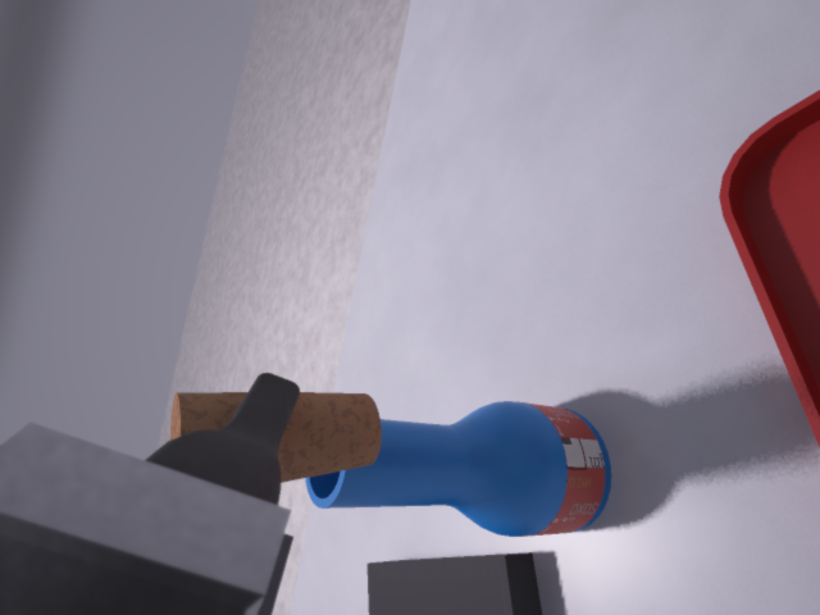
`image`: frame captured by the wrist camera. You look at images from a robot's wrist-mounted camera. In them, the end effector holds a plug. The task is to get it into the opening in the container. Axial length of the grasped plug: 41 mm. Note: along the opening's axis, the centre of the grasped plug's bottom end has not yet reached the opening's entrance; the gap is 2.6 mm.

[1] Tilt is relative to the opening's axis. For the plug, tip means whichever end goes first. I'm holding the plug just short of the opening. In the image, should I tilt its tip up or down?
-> Down
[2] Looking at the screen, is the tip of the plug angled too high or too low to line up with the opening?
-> Too high
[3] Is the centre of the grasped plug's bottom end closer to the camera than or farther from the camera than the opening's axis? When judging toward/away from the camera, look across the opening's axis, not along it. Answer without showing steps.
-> closer
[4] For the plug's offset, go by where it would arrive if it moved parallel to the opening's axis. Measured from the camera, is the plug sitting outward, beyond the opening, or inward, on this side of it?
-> Inward
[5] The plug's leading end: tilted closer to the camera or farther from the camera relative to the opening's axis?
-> closer
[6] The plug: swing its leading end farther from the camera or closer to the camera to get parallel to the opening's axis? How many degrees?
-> farther, 6°
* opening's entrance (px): (324, 460)
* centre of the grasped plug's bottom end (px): (365, 428)
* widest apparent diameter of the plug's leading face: 71 px
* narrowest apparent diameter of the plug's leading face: 29 px
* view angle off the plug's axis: 65°
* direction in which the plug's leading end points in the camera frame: [0.86, 0.04, 0.50]
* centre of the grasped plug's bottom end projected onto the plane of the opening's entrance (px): (375, 429)
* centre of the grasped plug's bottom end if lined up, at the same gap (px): (315, 459)
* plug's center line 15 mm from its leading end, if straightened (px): (307, 424)
